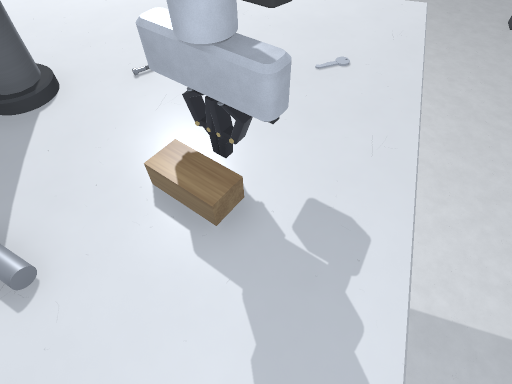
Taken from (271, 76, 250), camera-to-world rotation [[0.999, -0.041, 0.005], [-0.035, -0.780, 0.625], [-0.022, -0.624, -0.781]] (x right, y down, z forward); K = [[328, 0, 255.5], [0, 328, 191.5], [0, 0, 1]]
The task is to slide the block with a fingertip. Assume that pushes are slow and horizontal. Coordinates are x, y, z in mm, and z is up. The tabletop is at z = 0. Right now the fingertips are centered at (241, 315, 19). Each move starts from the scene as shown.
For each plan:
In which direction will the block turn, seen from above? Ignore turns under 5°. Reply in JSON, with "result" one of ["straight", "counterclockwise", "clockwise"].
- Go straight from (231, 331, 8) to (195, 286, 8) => {"result": "counterclockwise"}
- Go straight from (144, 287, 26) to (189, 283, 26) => {"result": "clockwise"}
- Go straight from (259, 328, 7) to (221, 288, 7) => {"result": "straight"}
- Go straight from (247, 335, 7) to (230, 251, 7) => {"result": "clockwise"}
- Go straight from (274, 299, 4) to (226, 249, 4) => {"result": "clockwise"}
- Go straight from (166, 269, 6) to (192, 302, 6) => {"result": "clockwise"}
